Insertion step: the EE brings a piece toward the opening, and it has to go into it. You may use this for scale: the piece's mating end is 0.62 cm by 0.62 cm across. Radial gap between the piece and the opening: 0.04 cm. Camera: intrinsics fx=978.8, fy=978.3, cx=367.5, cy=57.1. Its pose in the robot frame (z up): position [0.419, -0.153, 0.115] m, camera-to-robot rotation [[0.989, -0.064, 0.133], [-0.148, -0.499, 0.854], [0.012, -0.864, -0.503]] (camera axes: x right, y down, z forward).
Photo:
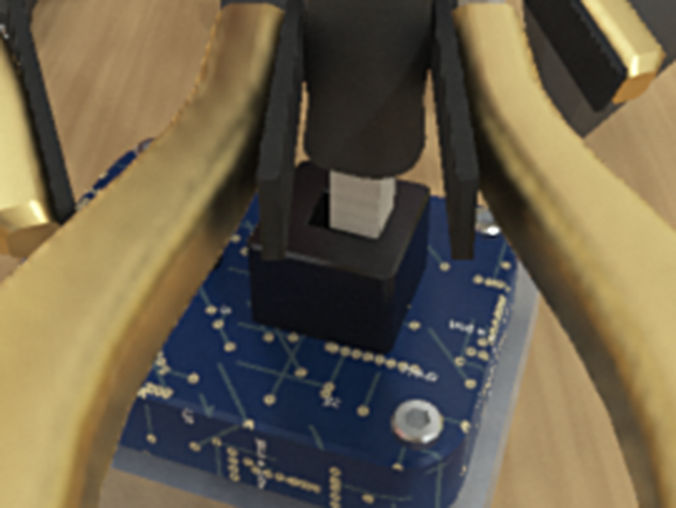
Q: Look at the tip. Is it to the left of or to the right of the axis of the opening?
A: right
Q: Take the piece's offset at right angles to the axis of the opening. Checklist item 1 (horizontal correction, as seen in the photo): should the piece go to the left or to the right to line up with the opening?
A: Left
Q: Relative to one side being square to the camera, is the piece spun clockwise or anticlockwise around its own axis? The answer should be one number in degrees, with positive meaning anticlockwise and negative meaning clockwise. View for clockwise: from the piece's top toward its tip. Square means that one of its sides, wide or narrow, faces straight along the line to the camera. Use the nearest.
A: -17
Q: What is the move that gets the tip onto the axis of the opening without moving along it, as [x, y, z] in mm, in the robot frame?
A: [-2.3, 1.7, 0.0]
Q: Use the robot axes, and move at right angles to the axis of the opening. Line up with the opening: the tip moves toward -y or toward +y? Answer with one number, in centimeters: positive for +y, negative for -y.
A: +0.17
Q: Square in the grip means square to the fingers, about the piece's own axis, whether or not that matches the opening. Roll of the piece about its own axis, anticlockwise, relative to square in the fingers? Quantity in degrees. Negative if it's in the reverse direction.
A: -18
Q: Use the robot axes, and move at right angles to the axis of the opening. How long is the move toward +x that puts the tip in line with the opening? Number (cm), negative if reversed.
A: -0.23
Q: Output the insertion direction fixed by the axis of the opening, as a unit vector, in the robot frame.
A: [0.00, 0.00, -1.00]
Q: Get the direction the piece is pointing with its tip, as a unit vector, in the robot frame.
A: [-0.01, 0.04, -1.00]
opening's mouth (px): (342, 212)
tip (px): (362, 217)
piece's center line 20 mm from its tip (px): (366, 85)
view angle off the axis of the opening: 51°
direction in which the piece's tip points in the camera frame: [-0.03, 0.84, 0.54]
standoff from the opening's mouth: 0.03 cm
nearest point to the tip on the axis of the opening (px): (342, 210)
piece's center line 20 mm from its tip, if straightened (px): (363, 81)
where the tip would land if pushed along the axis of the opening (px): (362, 219)
